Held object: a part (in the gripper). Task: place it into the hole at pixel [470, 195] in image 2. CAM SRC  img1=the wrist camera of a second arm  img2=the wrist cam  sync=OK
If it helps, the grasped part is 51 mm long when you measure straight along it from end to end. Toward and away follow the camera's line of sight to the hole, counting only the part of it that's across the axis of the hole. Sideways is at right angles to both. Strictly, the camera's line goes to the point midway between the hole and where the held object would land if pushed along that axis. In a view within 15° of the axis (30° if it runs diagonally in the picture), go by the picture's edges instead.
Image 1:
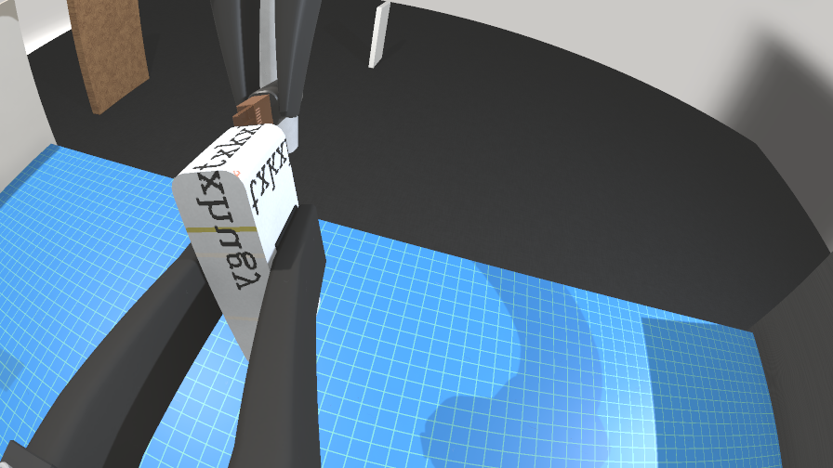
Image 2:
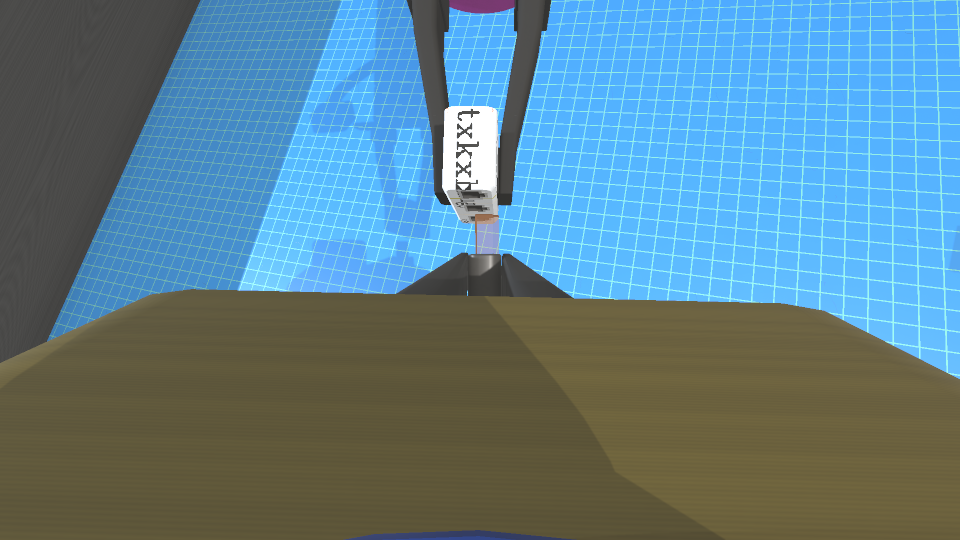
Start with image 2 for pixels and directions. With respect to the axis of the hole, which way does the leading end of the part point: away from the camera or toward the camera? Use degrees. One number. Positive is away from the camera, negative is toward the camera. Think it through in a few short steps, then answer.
If it were straight, the part would be seen about 78° from end-on
It's seen about 81° from end-on
Its rear end leans 81 - 78 = 3° away from the camera, so its leading end points toward the camera
So: -3
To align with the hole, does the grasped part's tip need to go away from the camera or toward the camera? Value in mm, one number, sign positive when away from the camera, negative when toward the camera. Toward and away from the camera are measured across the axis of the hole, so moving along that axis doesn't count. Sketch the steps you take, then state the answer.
Image 2: leading end at [484, 216], hole at [470, 195]
Image 1: leading end at [247, 122], hole at [257, 153]
Let g be the gap along the axis, d the offset away from image 2's camera, and s the offset to the right in image 2
s ≈ 5.7 mm
In image 2 it looks 7.9 mm out along the axis: 0.97 g + 0.25 d = 7.9
In image 1 it looks -9.8 mm across the axis (right is positive): 0.81 d - 0.59 s = -9.8
Solving: g = 10.2 mm, d = -7.9 mm
So: 7.9
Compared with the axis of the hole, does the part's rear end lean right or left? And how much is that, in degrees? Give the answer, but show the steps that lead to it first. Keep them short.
Leading end at [484, 216]
20 mm back along its center line: [484, 267]
If it were straight, that would be at [483, 267]
The difference has a component of 1.5 px right
At about 2.6 px/mm, that's 1.5 / 2.6 = 0.6 mm
Its rear end leans asin(0.6 / 20) = 2° that way, so its leading end points left
So: right, 2°
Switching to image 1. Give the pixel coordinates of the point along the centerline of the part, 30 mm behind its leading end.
[276, 101]
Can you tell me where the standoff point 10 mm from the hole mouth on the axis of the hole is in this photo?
[268, 141]
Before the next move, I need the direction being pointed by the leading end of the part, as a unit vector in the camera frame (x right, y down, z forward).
[0.02, 0.54, -0.84]
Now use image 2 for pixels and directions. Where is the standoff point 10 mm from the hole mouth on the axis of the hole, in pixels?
[470, 219]
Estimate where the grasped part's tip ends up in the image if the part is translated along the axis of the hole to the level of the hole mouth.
[485, 190]
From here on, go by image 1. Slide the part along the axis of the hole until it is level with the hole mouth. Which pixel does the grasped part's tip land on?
[235, 133]
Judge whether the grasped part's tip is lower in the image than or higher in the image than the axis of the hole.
higher
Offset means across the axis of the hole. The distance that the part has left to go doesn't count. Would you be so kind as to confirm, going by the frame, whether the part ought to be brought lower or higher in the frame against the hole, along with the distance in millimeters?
Lower, 9.8 mm
